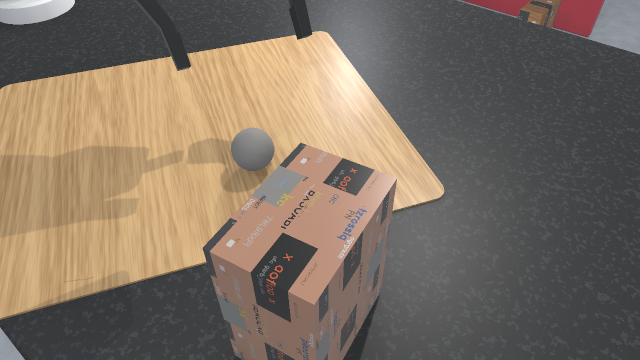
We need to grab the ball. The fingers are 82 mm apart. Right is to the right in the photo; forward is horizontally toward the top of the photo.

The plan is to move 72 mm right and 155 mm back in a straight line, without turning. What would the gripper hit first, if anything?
The box
